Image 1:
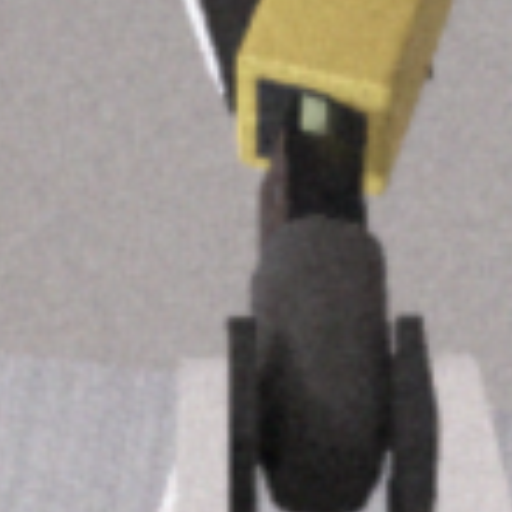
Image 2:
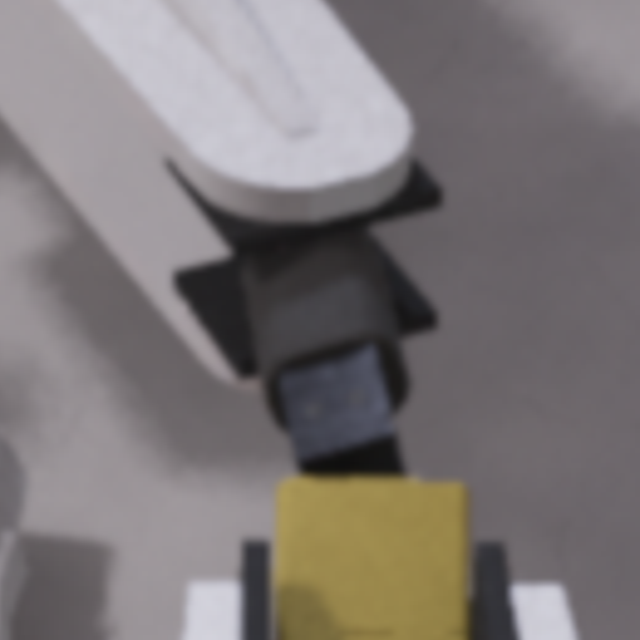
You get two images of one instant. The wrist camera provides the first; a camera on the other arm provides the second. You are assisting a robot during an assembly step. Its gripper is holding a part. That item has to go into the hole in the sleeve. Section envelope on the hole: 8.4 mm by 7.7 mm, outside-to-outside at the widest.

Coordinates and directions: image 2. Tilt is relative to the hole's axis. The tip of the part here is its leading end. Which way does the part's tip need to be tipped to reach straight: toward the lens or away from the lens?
Away from the lens, by 18°.
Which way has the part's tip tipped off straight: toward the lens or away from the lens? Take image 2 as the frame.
Toward the lens, by 18°.
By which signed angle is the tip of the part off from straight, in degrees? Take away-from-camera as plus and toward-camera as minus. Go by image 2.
-18°
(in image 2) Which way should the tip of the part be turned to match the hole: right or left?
Left
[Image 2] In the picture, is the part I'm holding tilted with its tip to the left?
No
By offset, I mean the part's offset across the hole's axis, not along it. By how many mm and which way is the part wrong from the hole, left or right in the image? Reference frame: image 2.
1.1 mm left
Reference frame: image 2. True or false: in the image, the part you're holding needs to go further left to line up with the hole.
False
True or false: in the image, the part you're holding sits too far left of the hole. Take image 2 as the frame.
True
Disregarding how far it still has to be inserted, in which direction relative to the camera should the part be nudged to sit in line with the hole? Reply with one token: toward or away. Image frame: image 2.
toward
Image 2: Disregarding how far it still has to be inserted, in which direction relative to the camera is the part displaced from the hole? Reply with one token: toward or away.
away
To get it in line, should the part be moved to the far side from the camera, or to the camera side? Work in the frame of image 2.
To the camera side, 1.4 mm.
